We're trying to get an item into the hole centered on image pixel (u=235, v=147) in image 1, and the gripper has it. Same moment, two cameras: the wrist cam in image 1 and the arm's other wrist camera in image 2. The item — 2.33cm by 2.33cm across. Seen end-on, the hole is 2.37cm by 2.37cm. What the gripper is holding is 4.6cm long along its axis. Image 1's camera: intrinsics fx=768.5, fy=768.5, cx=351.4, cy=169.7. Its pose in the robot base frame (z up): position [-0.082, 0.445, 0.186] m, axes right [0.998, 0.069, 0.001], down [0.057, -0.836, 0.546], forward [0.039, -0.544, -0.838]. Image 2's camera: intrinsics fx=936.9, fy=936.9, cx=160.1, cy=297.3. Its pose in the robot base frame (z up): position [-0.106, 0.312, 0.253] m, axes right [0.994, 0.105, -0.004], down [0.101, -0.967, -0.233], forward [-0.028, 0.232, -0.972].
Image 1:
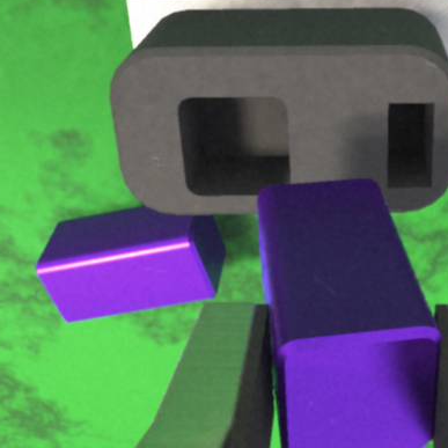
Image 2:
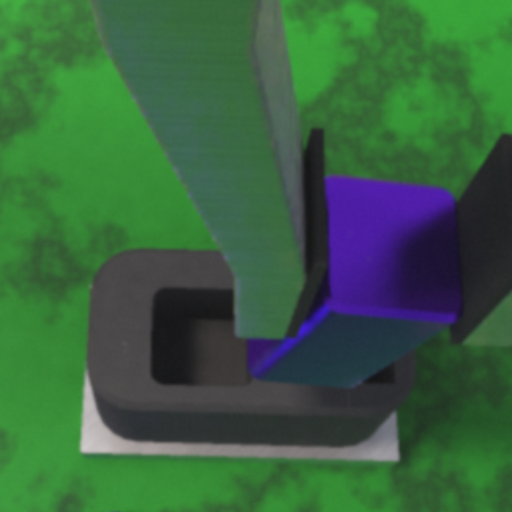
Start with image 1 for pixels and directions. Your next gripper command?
Swing the item's back end 10 deg to the left, pivoting on its tip. Move the item 20.3 mm to the left and 2.2 mm nearer to the camera. Then push it straight in.
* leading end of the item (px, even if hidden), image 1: (319, 231)
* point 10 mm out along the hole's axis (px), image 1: (228, 167)
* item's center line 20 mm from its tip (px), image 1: (334, 292)
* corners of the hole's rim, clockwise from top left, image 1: (175, 97), (286, 96), (291, 195), (187, 196)
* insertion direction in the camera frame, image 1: [0.00, -0.43, 0.90]
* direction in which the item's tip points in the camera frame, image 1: [-0.17, -0.45, 0.88]
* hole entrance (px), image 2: (202, 336)
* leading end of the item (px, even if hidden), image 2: (303, 329)
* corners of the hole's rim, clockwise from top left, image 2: (152, 286), (253, 289), (254, 387), (149, 384)
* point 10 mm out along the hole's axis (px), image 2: (204, 321)
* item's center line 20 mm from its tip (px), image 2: (336, 298)
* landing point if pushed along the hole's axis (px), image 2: (287, 366)
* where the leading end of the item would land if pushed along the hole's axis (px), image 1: (323, 174)
